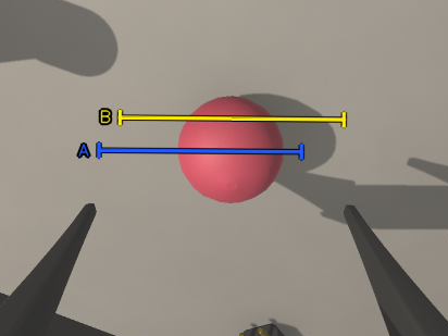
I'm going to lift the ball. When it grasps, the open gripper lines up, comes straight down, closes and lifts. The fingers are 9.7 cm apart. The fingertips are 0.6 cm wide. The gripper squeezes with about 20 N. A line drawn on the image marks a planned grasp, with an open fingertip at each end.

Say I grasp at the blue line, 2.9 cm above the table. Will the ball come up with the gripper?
Yes.
